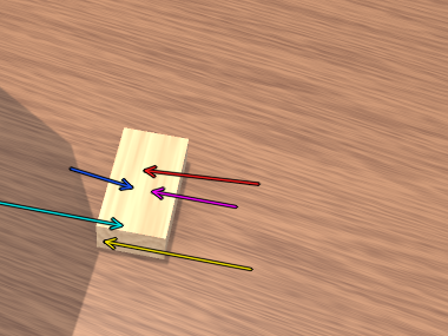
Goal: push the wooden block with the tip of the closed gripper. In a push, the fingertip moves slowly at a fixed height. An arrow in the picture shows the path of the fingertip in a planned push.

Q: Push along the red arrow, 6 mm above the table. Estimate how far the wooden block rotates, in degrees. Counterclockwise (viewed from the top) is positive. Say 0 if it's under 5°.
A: 34

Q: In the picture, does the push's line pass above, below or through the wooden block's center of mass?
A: Above it

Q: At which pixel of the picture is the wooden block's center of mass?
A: [143, 191]

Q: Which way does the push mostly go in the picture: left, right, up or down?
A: left

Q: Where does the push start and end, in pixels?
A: From [258, 184] to [145, 170]
